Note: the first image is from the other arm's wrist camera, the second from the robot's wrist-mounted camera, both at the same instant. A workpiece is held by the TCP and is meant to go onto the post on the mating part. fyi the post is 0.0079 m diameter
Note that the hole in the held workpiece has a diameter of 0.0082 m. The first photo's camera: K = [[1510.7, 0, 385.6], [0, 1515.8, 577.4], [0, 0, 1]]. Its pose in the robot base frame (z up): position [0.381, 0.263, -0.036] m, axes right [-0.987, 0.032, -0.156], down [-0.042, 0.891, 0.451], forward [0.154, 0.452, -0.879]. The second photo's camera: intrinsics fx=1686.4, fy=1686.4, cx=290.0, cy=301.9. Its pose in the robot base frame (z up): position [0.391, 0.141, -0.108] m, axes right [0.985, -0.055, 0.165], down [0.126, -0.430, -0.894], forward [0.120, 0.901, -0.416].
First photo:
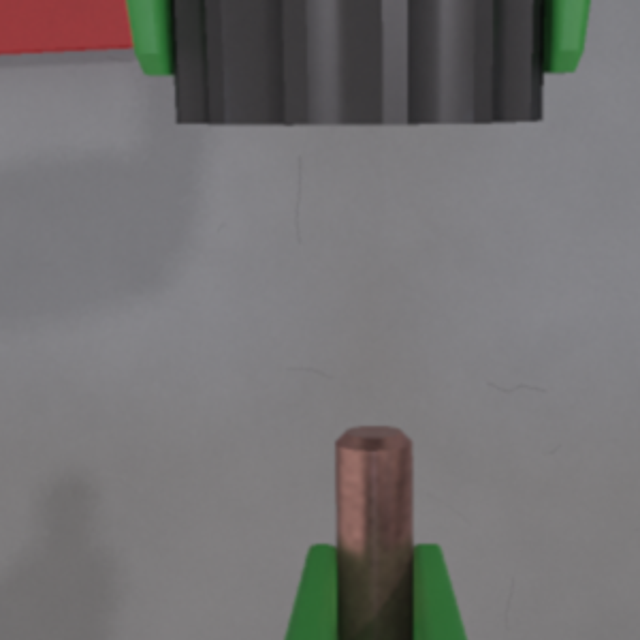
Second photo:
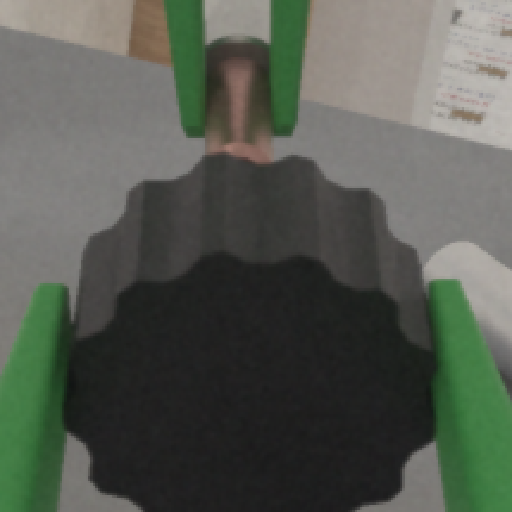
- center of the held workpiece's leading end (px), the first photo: [359, 122]
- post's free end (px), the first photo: [373, 431]
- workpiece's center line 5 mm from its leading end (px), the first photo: [358, 64]
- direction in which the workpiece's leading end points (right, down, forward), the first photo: [0.01, 0.95, 0.30]
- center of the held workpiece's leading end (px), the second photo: [250, 302]
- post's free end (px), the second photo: [239, 178]
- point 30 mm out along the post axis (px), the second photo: [239, 334]
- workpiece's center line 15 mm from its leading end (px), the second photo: [251, 397]
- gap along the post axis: 30 mm
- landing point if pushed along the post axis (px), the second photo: [248, 150]
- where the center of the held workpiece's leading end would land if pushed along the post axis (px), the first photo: [363, 439]

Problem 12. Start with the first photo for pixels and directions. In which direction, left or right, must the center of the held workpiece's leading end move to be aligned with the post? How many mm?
right, 1 mm

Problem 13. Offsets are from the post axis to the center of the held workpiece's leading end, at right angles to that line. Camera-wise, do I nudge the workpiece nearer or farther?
farther

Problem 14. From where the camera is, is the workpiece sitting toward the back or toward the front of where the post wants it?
front

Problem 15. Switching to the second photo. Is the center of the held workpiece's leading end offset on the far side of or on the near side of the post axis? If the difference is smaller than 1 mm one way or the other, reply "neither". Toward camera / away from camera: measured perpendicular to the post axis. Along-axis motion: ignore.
near side

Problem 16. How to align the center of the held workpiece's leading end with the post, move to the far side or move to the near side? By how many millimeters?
far side, 4 mm

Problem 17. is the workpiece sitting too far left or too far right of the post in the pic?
too far right

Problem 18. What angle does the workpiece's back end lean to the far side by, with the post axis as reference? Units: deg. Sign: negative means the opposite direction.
0.0
